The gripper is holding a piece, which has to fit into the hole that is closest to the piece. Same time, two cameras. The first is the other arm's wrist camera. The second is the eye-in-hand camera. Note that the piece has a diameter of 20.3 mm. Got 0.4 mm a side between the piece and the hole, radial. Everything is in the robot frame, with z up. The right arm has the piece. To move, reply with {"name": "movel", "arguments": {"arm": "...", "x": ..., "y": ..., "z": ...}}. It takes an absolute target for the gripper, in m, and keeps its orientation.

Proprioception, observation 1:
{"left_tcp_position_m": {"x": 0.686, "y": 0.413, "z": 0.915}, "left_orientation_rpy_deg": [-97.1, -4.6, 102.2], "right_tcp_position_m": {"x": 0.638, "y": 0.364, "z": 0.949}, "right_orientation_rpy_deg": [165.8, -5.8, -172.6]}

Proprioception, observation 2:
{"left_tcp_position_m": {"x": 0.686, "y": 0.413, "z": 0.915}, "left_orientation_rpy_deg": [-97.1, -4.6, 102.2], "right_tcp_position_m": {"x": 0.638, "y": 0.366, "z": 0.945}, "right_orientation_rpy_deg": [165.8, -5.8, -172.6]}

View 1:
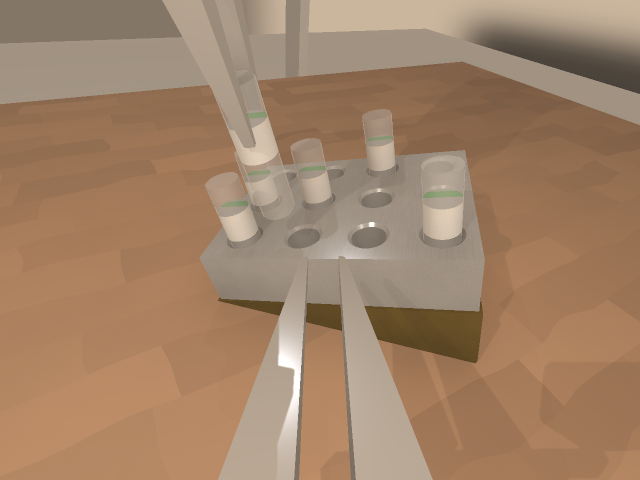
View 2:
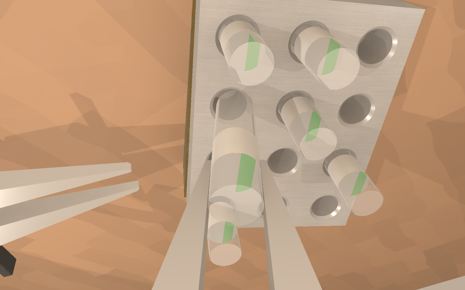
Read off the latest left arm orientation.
[-97.1, -4.6, 102.2]

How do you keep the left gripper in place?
{"name": "movel", "arguments": {"arm": "left", "x": 0.686, "y": 0.413, "z": 0.915}}

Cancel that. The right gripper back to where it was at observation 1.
{"name": "movel", "arguments": {"arm": "right", "x": 0.638, "y": 0.364, "z": 0.949}}
